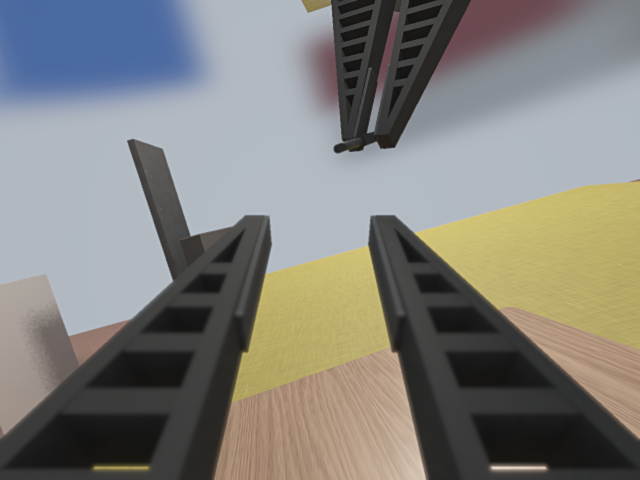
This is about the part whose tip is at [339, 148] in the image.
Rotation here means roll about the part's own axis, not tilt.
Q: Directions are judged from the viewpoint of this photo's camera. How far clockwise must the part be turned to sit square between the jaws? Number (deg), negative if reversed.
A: +13.1
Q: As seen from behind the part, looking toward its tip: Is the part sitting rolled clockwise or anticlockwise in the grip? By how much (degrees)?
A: 13.1 deg clockwise
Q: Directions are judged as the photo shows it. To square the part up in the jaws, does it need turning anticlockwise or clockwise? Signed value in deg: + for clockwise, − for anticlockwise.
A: +13.1
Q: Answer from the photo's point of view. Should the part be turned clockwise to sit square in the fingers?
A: yes
